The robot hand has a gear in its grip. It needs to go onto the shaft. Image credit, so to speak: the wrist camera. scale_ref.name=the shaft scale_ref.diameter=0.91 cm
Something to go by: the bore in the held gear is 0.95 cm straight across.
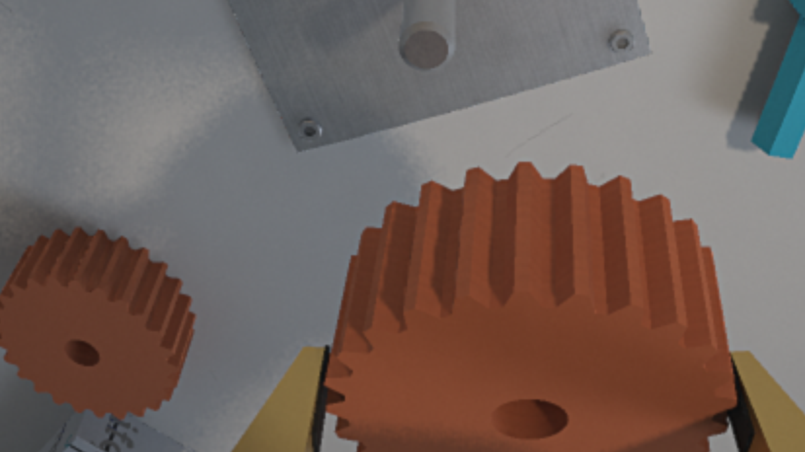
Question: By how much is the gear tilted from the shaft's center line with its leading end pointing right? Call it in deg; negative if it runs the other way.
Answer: 4
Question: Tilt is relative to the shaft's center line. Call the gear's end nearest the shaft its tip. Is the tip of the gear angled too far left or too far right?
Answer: Too far right
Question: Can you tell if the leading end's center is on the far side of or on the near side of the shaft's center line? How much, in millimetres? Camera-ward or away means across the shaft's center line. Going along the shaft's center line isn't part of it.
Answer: far side, 19.7 mm
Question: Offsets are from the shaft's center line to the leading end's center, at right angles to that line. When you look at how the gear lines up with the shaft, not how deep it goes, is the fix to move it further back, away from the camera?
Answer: No
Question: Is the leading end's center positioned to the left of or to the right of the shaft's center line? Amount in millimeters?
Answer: right, 14.5 mm
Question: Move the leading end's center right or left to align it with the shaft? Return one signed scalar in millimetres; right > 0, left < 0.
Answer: -14.5
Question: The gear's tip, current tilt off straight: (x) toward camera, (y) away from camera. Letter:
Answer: x
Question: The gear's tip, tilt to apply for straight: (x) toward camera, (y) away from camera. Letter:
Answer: y
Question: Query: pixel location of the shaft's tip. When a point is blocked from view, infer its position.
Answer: (426, 49)
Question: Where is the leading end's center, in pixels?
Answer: (531, 296)
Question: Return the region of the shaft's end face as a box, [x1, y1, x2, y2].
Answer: [404, 30, 448, 68]
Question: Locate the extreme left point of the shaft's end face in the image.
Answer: (404, 50)
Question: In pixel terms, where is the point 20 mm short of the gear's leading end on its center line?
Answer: (529, 417)
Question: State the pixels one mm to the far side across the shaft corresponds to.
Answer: 5.6
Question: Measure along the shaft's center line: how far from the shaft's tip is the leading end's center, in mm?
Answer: 36.9 mm
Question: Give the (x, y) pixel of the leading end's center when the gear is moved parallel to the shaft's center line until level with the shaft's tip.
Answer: (517, 150)
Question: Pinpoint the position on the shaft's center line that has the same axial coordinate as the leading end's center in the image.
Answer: (417, 182)
